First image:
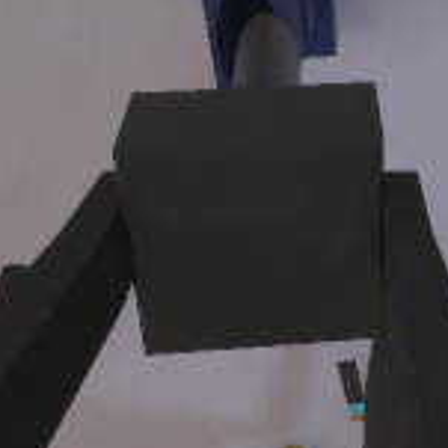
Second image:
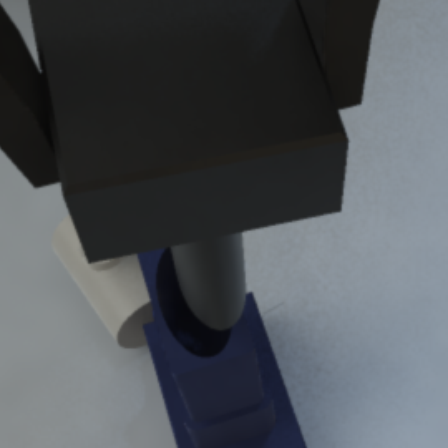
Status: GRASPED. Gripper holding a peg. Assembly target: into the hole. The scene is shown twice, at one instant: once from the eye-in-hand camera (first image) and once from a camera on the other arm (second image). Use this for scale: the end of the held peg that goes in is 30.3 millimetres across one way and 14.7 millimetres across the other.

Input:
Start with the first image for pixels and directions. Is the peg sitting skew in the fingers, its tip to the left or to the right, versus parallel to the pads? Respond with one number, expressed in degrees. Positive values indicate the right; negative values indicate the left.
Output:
-5.7
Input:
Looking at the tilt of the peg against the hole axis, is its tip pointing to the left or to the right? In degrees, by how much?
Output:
3.0° left
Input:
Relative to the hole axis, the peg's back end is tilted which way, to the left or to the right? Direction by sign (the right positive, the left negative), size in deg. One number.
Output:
3.0
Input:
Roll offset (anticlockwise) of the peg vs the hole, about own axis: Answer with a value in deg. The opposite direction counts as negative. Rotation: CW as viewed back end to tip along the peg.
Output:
-3.6
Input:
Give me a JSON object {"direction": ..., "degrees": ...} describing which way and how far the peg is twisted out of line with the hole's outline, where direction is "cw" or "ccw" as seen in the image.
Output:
{"direction": "cw", "degrees": 3.6}
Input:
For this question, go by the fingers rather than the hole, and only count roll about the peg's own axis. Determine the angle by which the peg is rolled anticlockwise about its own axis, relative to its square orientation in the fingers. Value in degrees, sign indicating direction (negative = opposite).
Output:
0.0
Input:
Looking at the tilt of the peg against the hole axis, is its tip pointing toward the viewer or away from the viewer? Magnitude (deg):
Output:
0.9° away
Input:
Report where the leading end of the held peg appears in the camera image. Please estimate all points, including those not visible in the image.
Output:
[268, 70]
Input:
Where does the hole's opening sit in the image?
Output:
[250, 44]
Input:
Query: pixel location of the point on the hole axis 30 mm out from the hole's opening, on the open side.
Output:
[236, 107]
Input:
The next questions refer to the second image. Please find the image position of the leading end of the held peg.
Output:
[210, 272]
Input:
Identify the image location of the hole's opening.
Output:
[193, 297]
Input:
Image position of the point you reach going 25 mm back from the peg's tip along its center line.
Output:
[201, 208]
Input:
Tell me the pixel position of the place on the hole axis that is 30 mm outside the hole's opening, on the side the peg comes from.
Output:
[172, 228]
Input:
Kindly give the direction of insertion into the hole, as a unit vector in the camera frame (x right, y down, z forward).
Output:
[0.02, 0.41, 0.91]
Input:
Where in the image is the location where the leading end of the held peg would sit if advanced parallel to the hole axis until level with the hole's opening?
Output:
[216, 296]
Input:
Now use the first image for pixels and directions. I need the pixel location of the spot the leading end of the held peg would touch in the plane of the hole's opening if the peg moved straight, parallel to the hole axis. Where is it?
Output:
[272, 48]
